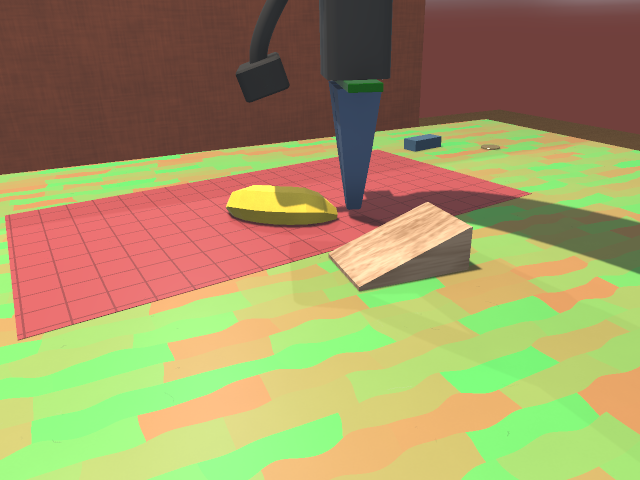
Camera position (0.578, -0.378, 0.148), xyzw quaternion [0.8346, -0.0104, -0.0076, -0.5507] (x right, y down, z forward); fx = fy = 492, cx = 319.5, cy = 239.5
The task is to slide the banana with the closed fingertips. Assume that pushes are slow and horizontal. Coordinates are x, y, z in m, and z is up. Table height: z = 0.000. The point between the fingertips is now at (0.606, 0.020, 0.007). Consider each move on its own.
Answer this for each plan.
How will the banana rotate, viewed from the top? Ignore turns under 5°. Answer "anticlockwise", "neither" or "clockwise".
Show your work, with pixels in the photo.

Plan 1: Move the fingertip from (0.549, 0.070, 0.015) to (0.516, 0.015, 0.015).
Center of mass: (276, 205)
Path: (288, 184) to (245, 203)
Looking along the push, its line passes 0.022 m right of the center of mass.
Pushing on the right turns it counterclockwise.
Answer: anticlockwise

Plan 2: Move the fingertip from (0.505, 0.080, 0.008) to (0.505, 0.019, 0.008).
Center of mass: (276, 205)
Path: (244, 189) to (234, 210)
Looking along the push, its line passes 0.037 m right of the center of mass.
Pushing on the right turns it counterclockwise.
Answer: anticlockwise
